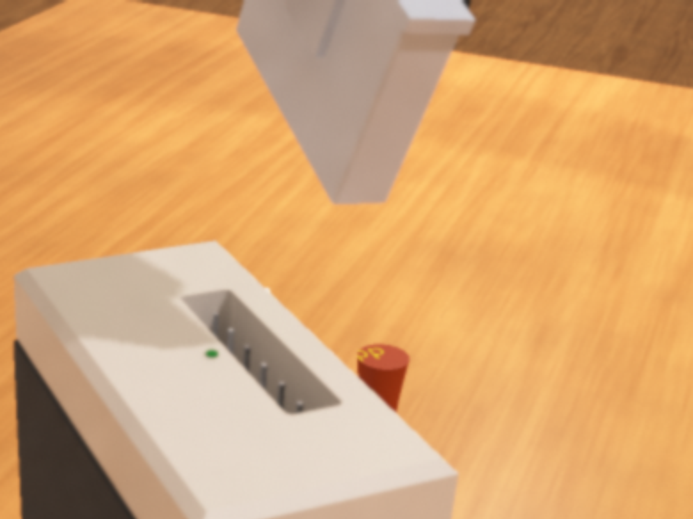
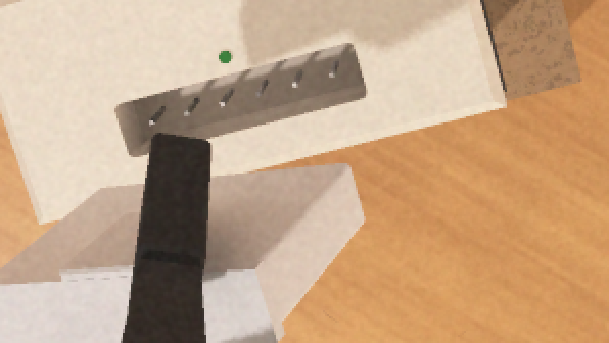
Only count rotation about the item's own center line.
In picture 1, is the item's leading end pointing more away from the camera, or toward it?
Away
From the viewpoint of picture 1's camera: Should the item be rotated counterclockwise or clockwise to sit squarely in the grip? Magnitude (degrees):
Clockwise, 29 degrees
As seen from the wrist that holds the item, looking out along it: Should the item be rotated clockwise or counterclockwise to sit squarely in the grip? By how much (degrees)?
Clockwise, 29 degrees
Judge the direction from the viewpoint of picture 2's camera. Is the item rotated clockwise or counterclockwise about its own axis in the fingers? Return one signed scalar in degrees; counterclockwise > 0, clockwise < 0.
29
